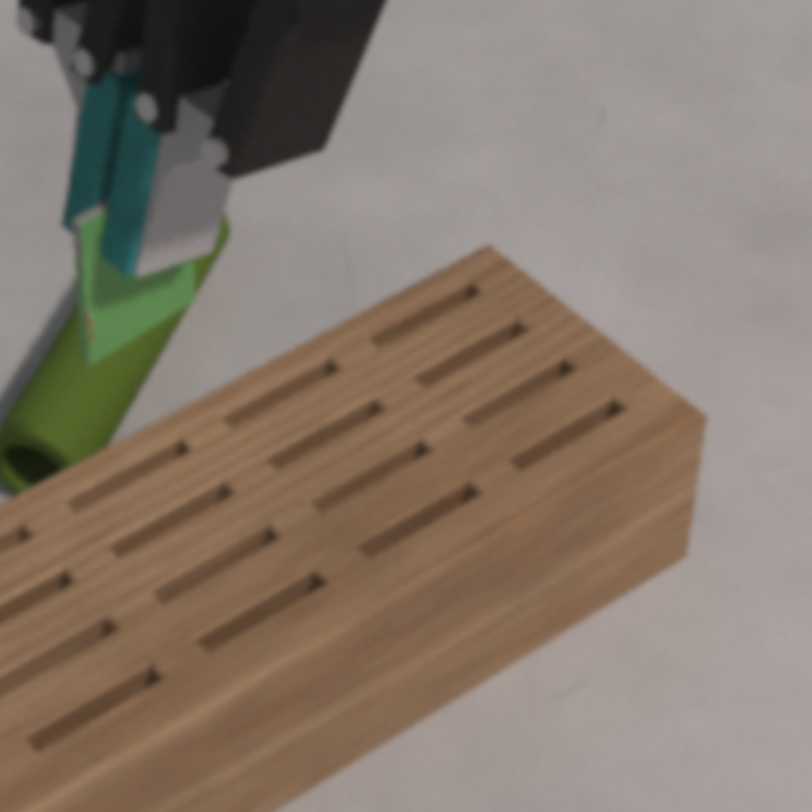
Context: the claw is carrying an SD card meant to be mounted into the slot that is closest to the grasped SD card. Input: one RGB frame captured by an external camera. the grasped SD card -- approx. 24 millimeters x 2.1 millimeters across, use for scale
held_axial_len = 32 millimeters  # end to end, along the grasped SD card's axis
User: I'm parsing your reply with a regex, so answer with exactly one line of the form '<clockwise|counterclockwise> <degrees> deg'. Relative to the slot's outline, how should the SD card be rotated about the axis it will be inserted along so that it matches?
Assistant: clockwise 4.8 deg
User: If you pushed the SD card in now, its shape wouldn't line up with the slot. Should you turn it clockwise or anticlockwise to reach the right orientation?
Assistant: Turn it clockwise.
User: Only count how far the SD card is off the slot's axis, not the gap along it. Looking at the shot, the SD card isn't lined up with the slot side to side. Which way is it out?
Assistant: Right
